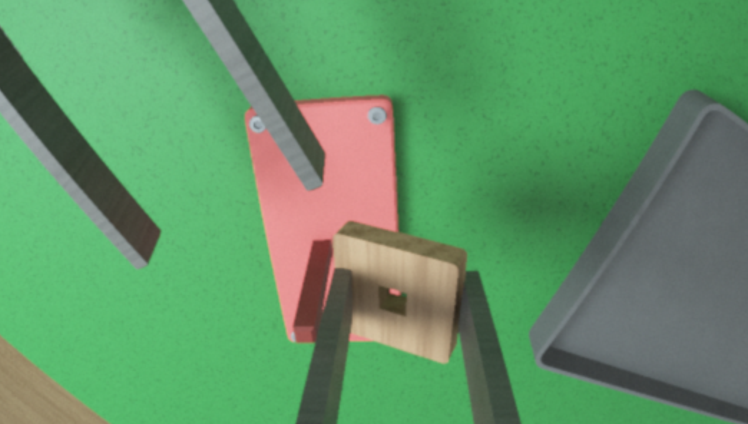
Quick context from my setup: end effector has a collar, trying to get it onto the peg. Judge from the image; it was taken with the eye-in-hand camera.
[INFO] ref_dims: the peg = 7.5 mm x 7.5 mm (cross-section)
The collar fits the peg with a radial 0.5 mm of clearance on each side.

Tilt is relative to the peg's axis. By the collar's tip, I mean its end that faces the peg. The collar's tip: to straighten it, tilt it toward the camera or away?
Away, by 5.0°.
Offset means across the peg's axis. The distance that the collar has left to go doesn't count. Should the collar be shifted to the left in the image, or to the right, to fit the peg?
It should be shifted to the left.
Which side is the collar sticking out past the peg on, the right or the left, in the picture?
right
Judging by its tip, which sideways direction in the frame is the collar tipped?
Right
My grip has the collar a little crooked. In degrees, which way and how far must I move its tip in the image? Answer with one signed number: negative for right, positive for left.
23.6°
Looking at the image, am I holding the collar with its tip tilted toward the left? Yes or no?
No
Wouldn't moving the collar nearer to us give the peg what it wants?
No
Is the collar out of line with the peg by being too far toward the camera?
Yes
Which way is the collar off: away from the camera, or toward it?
toward
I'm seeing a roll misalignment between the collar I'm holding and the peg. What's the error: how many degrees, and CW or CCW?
3.2° CW
